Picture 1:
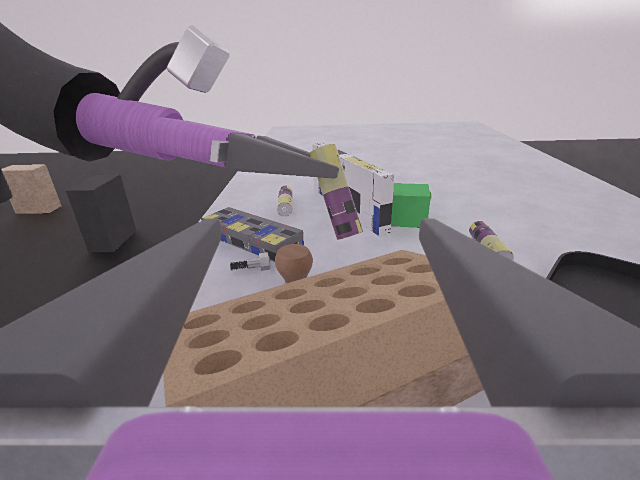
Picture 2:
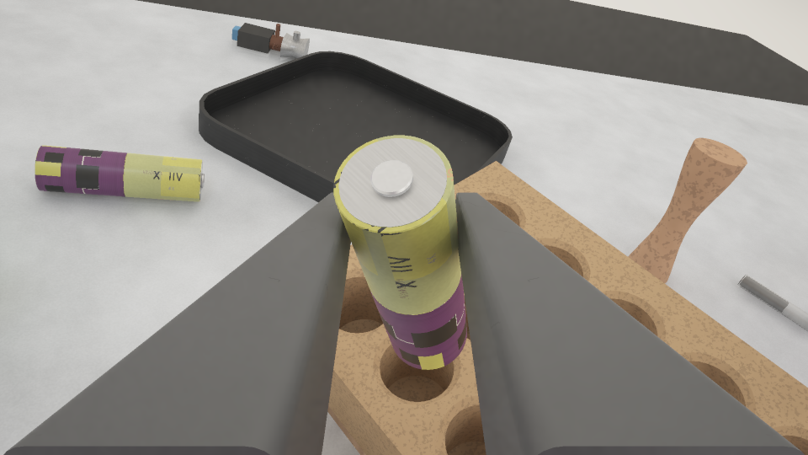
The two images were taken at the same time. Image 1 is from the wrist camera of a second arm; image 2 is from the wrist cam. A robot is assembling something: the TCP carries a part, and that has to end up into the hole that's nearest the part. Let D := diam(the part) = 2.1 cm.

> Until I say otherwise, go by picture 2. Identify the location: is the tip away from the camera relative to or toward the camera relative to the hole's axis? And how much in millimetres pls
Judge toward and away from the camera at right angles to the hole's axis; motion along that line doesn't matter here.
toward, 6.6 mm
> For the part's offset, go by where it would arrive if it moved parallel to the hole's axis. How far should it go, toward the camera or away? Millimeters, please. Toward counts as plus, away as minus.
-6.6 mm
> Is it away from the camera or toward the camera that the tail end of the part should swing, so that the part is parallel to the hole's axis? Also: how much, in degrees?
away, 11 deg
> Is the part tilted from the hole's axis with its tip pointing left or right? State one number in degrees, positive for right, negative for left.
6
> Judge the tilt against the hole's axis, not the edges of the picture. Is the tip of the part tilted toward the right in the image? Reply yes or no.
yes
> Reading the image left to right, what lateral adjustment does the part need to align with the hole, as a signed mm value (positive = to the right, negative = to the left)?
-3.0 mm
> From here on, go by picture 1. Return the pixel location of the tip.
[350, 236]
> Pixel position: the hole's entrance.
[364, 269]
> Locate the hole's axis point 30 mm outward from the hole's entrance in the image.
[358, 232]
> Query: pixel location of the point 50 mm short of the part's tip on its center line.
[330, 173]
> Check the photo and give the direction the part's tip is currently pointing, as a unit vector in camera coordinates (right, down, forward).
[0.30, 0.95, 0.03]
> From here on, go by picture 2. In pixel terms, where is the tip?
[428, 332]
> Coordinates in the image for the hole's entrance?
[416, 364]
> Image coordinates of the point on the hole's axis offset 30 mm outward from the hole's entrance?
[418, 309]
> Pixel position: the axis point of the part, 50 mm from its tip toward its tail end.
[406, 239]
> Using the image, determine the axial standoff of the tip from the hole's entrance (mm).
28.7 mm
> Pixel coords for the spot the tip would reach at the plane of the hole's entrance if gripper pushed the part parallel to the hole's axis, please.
[425, 383]
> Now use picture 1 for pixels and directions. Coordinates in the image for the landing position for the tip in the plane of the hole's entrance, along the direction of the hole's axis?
[355, 271]
